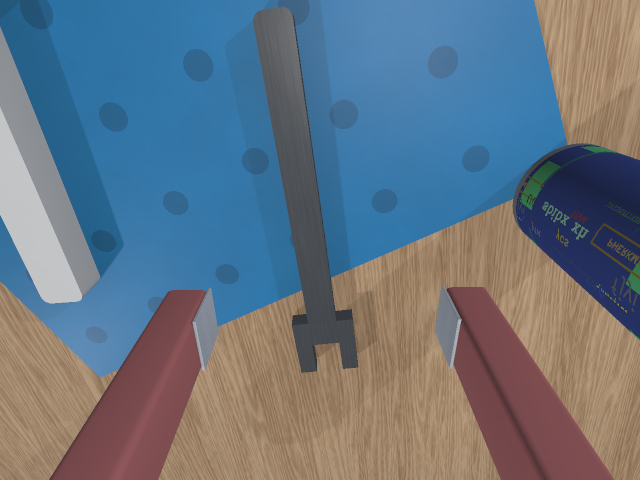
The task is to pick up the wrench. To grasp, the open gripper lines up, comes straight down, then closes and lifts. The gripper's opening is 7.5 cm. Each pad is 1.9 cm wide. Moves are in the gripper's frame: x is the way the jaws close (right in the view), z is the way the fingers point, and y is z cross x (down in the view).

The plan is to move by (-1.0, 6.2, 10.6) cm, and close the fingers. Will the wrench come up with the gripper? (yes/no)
no

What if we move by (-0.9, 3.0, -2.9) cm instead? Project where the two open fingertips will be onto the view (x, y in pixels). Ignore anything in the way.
(176, 449) and (422, 448)

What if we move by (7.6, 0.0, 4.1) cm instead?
(415, 251) and (591, 249)

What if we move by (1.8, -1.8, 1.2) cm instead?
(268, 248) and (487, 245)

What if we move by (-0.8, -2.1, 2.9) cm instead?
(204, 221) and (402, 218)
